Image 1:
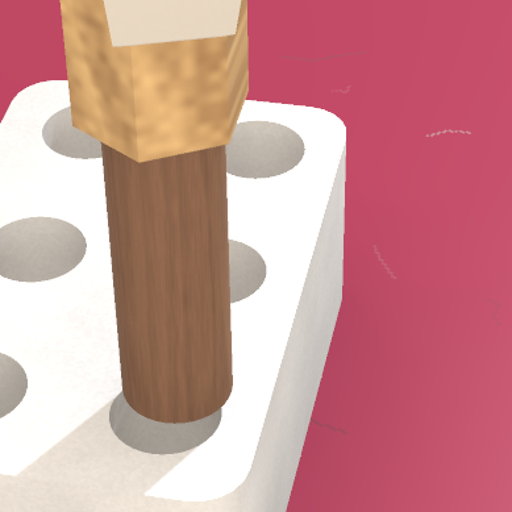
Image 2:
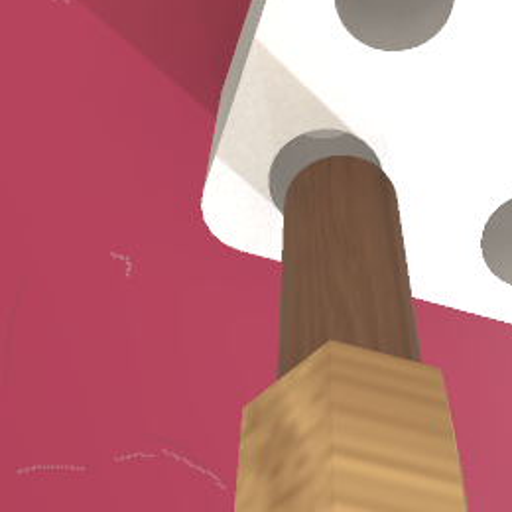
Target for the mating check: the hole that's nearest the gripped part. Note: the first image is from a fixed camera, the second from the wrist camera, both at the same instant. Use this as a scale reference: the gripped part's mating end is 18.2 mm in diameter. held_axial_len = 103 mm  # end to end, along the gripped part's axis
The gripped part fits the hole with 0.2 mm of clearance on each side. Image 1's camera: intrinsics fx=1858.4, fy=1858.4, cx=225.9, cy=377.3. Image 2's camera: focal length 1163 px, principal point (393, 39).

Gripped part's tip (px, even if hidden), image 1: (178, 393)
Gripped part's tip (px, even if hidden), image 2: (340, 200)
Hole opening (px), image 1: (165, 413)
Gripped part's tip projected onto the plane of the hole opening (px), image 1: (178, 402)
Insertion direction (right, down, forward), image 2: [-0.07, -0.34, 0.94]
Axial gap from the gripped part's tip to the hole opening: 2 mm
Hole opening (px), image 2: (326, 181)
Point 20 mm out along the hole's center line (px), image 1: (159, 323)
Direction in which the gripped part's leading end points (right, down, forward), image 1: [0.02, 0.72, 0.69]
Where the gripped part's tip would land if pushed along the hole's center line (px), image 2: (340, 194)

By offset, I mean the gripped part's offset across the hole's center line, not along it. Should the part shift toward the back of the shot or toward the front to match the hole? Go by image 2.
Toward the front

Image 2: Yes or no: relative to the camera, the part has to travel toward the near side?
Yes
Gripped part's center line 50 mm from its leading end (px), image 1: (163, 148)
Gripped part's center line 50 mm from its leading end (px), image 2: (351, 395)
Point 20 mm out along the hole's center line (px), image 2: (328, 243)
